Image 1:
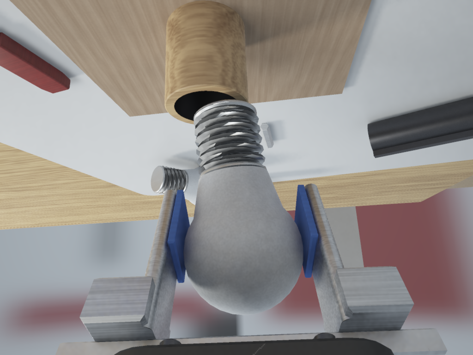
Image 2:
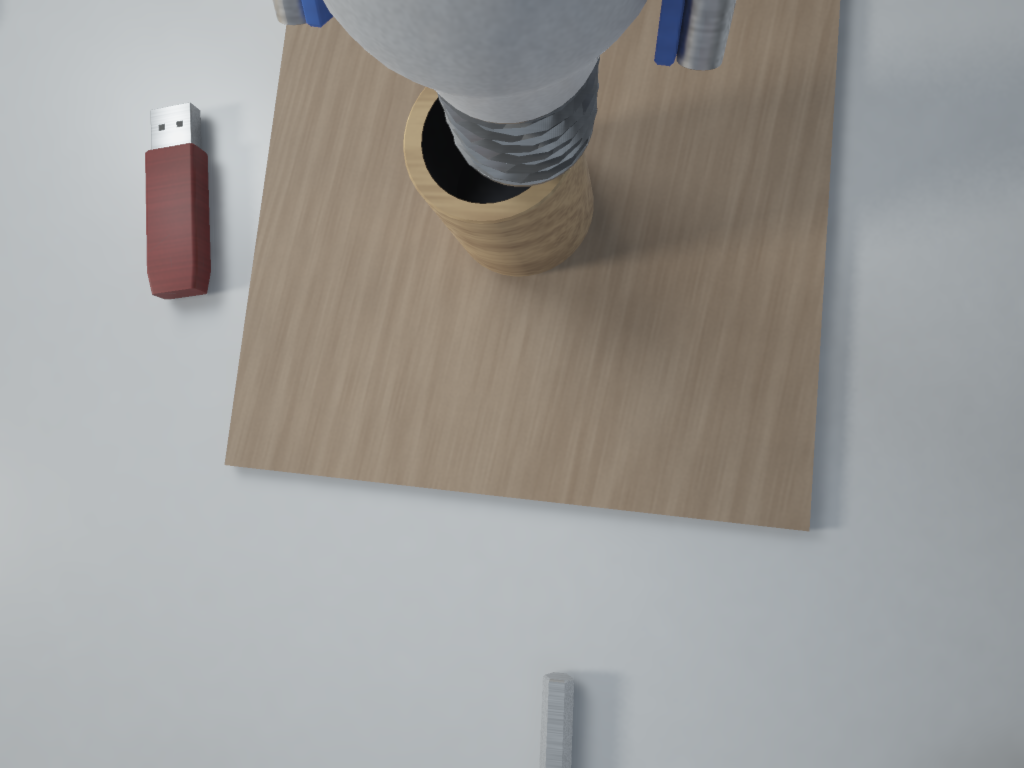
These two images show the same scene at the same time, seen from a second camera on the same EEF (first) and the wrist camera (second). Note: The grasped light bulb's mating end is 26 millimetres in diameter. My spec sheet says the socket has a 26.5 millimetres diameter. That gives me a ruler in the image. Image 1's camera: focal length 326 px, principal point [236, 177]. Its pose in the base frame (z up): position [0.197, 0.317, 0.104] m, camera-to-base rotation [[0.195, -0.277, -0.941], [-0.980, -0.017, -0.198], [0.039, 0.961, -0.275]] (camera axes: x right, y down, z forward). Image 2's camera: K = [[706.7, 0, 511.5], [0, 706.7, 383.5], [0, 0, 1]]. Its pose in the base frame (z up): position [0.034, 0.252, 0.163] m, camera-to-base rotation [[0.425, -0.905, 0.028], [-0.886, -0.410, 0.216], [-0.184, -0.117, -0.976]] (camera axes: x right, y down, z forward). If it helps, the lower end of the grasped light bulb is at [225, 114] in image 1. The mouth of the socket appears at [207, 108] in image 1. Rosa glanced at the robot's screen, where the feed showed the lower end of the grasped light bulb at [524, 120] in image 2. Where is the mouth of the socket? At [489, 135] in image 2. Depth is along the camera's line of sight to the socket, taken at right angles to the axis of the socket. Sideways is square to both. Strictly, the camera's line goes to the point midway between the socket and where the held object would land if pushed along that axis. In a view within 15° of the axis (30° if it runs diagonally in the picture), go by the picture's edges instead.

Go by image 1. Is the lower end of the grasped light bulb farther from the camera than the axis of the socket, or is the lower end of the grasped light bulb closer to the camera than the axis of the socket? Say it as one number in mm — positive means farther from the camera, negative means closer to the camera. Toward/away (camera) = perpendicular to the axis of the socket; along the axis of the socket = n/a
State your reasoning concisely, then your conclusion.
Image 1: leading end at [225, 114], socket at [207, 108]
Image 2: leading end at [524, 120], socket at [489, 135]
Let g be the gap along the axis, d the offset away from image 1's camera, and s the offset to the right in image 1
s ≈ 7.1 mm
In image 1 it looks 2.6 mm out along the axis: 0.88 g + 0.47 d - 0.01 s = 2.6
In image 2 it looks -0.5 mm out along the axis: 0.48 g - 0.66 d - 0.57 s = -0.5
Solving: g = 4.3 mm, d = -2.3 mm
So: -2.3

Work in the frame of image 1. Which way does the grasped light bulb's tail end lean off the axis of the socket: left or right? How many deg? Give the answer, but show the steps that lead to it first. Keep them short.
Leading end at [225, 114]
50 mm back along its center line: [242, 242]
If it were straight, that would be at [229, 243]
The difference has a component of 12.8 px right
At about 2.82 px/mm, that's 12.8 / 2.82 = 4.5 mm
Its tail end leans asin(4.5 / 50) = 5° that way, so its leading end points left
So: right, 5°

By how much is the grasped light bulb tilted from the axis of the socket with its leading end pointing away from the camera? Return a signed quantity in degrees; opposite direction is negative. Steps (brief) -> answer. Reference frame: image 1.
If it were straight, the grasped light bulb would be seen about 63° from end-on
It's seen about 63° from end-on
Its tail end leans 63 - 63 = 0°
So: 0
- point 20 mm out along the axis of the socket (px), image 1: [208, 154]
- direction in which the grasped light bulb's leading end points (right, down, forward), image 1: [-0.13, -0.95, 0.27]
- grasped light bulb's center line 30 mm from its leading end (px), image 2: [507, 18]
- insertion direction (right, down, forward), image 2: [0.18, 0.12, 0.98]
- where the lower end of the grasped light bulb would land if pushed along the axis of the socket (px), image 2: [528, 131]
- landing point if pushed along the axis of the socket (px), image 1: [224, 105]
